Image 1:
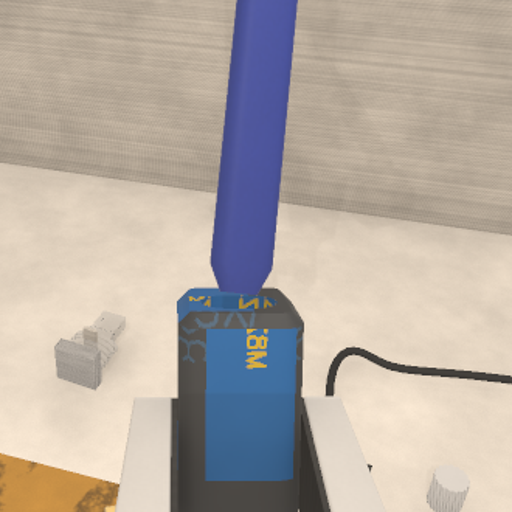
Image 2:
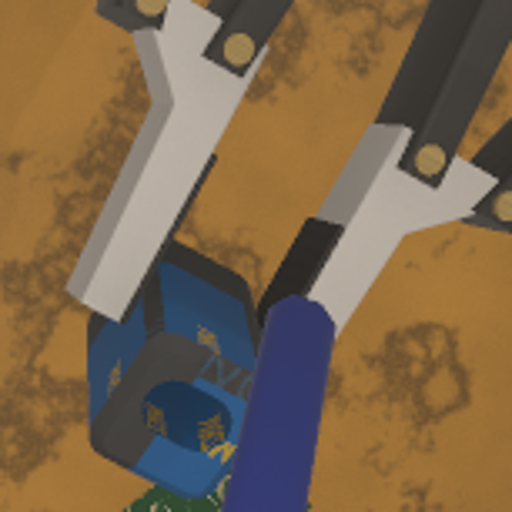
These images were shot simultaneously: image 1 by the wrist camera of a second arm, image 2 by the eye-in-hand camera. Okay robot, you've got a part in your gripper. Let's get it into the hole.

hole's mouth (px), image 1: (238, 301)
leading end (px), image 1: (238, 293)
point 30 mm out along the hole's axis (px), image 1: (241, 135)
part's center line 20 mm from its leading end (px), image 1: (251, 158)
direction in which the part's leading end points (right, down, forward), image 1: [-0.10, 0.99, -0.07]
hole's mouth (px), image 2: (186, 416)
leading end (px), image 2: (304, 307)
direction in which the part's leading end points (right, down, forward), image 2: [0.27, -0.60, 0.75]
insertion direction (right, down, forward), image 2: [0.07, -0.49, 0.87]
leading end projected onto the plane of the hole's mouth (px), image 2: (297, 285)
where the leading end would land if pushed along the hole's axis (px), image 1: (237, 344)

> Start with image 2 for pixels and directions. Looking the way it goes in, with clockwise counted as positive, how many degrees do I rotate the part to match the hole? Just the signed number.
+15

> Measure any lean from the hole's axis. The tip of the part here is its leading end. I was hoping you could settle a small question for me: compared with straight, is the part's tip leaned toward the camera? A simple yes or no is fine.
Yes

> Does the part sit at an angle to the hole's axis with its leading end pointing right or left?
right

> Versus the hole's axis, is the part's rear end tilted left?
yes

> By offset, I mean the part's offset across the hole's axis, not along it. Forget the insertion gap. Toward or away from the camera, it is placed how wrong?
Too much toward the camera
